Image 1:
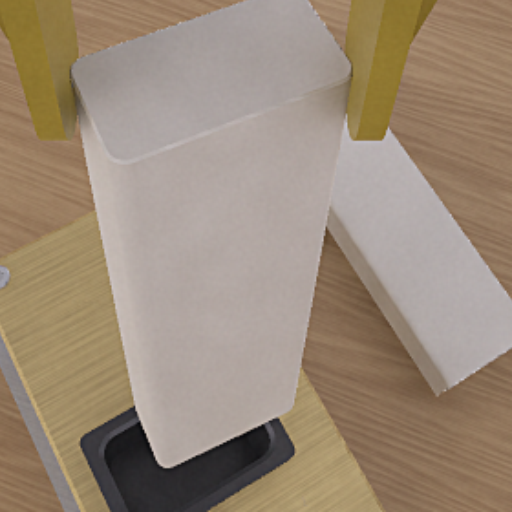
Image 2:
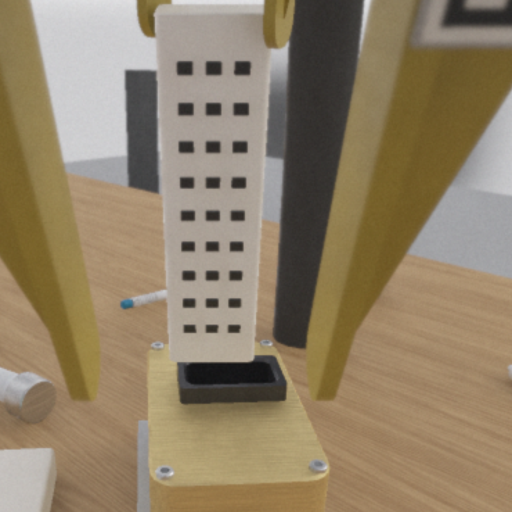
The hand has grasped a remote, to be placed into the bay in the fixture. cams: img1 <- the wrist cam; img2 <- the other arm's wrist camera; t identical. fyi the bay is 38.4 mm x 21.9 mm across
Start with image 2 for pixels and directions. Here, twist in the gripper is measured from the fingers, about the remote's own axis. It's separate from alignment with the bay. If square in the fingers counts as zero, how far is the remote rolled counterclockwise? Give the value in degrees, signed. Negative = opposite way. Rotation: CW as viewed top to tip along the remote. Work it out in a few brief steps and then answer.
Across its tip, its midline runs from [170, 349] to [252, 349]
Square in the fingers, that would run from [174, 339] to [249, 359]
So it's rolled about 25° counterclockwise
=> 25

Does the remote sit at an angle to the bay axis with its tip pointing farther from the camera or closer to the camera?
Farther

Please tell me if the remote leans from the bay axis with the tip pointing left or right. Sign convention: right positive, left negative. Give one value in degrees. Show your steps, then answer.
Tip at [211, 349]
50 mm back along its center line: [212, 242]
If it were straight, that would be at [214, 233]
The difference has a component of 1.7 px left
At about 2.61 px/mm, that's 1.7 / 2.61 = 0.7 mm
Its top leans asin(0.7 / 50) = 1° that way, so its tip points right
=> 1

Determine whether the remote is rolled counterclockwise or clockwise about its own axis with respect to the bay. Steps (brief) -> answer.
Across its tip, its midline runs from [170, 349] to [252, 349]
Matched to the bay, that would run from [170, 351] to [252, 347]
So it's rolled about 5° clockwise
=> Clockwise

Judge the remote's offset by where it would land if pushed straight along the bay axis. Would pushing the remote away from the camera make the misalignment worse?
No

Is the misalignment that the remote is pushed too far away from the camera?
No
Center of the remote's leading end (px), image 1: [214, 402]
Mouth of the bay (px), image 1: [187, 446]
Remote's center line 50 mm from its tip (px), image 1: [213, 314]
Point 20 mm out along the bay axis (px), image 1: [190, 435]
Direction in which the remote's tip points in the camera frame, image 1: [0.00, 0.63, 0.78]
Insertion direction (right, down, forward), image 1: [-0.06, 0.48, 0.88]
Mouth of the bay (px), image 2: [230, 370]
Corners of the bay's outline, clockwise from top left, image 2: [185, 360], [268, 358], [277, 381], [188, 384]
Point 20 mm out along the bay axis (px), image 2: [231, 329]
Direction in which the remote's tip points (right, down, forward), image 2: [0.00, 0.80, 0.59]
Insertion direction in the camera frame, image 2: [-0.02, 0.90, 0.43]
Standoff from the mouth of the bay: 12.8 mm
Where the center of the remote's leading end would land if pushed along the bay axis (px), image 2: [210, 376]
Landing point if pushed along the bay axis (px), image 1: [211, 411]

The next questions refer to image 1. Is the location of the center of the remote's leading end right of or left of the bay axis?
Right

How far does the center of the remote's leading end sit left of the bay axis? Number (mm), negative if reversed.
-5.8

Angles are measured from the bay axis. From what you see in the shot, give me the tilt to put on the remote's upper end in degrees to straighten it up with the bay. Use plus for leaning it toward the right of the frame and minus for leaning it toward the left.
3°

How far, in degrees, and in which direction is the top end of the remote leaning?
3° to the left
